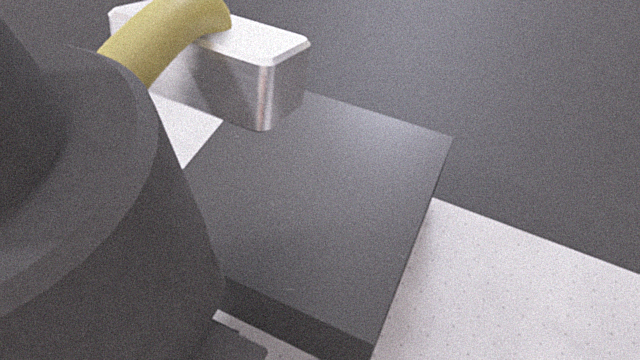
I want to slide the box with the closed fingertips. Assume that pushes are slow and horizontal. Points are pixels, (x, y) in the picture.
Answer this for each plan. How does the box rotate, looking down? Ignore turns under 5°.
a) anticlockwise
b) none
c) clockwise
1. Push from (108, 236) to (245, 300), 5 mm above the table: a
